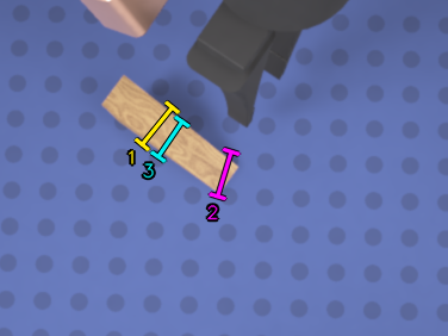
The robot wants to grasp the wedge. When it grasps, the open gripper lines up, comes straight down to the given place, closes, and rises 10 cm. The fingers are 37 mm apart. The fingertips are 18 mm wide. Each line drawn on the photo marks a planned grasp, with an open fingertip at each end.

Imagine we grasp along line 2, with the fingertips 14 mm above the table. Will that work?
No
